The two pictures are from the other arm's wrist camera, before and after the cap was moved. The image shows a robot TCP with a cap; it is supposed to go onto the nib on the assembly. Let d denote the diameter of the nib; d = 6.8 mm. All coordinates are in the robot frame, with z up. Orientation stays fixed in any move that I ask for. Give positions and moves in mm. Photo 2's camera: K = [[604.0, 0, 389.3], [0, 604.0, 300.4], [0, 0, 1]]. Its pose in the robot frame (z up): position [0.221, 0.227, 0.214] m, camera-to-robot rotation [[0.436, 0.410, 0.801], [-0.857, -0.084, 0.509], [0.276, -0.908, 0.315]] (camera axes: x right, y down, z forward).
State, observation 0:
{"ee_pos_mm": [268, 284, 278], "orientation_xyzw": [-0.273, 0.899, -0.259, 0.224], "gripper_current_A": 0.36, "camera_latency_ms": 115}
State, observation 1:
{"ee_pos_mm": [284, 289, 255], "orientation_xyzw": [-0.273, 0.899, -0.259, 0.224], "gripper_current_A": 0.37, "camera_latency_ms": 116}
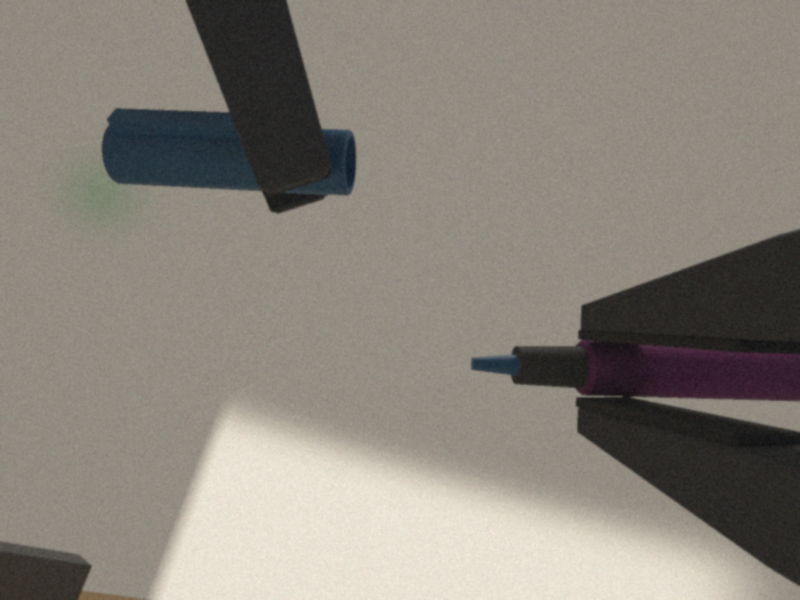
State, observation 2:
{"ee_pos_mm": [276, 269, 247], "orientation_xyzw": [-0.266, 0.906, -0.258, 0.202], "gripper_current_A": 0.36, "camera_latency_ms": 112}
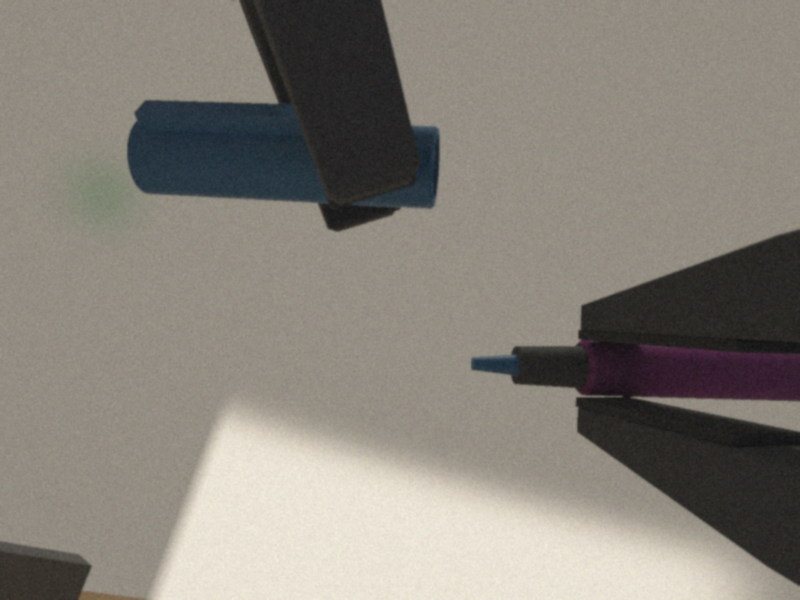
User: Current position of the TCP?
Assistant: [276, 269, 247]

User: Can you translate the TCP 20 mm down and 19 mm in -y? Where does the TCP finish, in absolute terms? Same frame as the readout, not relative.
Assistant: [276, 250, 227]
